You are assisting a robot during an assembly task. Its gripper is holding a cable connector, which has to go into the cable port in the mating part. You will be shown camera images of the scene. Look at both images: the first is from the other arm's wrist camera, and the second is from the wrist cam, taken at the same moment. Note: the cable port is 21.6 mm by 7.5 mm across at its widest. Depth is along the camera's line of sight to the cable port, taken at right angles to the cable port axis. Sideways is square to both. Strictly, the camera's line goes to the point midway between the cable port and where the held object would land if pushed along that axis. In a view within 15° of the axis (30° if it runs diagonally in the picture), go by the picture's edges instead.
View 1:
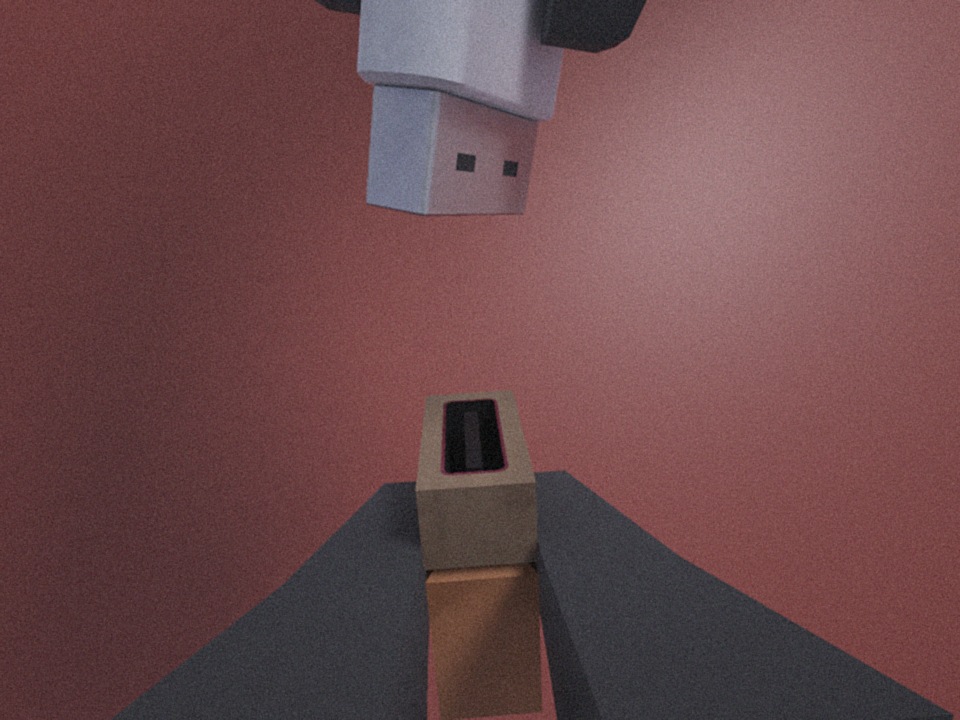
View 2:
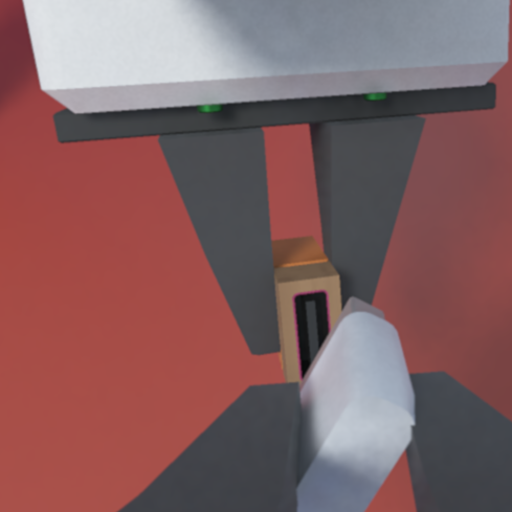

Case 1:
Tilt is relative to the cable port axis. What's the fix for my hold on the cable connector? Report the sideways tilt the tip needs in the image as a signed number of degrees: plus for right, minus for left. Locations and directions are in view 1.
11°
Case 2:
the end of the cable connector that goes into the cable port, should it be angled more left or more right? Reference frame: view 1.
right
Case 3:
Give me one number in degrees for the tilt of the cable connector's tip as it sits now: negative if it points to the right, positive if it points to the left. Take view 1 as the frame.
+11°
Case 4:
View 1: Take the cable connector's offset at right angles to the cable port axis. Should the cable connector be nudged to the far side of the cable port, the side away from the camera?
Yes
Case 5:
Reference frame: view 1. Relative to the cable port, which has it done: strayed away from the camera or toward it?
toward
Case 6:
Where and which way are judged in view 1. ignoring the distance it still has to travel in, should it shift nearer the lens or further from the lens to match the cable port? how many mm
further from the lens, 11 mm
